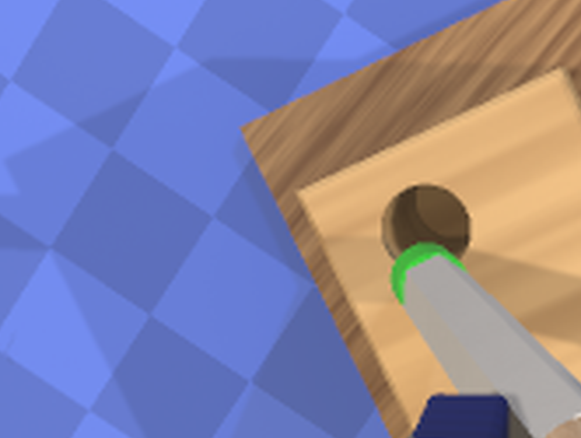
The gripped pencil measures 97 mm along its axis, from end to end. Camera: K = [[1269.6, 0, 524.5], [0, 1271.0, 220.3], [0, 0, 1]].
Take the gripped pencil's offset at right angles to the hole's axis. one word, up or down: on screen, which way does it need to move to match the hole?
up
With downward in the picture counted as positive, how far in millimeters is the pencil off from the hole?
+5.5 mm
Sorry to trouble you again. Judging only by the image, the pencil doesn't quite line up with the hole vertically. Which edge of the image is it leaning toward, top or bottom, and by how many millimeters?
Bottom, 5.5 mm
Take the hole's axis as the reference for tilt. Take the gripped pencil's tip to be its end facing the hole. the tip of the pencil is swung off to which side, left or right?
left
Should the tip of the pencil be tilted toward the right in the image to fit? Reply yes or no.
yes
